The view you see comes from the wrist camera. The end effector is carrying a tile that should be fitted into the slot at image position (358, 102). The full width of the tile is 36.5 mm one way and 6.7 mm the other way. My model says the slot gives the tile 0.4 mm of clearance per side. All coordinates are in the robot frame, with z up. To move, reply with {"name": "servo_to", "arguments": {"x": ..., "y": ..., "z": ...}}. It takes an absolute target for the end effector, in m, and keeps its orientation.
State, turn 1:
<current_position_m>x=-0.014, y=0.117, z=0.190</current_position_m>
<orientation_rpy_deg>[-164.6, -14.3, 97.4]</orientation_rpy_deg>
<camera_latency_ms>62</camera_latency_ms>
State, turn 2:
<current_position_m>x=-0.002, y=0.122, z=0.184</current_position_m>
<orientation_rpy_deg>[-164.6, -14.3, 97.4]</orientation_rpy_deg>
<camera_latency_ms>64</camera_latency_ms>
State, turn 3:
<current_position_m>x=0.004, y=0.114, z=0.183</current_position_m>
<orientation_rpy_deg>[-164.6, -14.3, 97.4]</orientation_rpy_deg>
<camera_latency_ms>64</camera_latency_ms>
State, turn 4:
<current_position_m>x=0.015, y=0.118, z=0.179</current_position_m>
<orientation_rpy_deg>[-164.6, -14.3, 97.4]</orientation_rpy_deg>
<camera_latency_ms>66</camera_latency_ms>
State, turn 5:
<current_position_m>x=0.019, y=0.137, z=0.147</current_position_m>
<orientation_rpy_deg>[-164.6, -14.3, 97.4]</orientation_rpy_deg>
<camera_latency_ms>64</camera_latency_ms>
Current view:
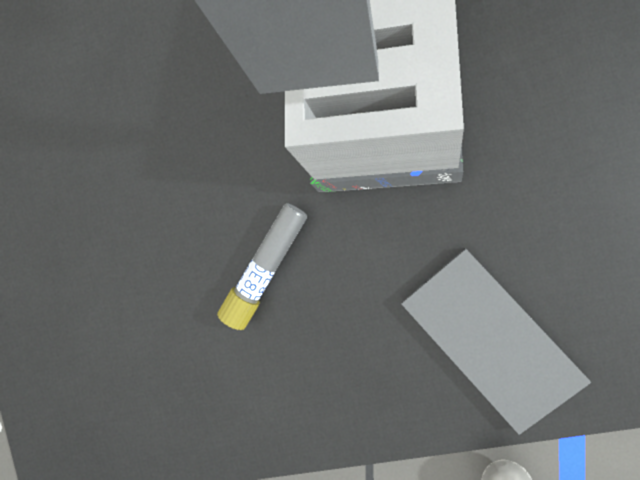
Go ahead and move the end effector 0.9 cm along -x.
{"name": "servo_to", "arguments": {"x": 0.010, "y": 0.137, "z": 0.147}}
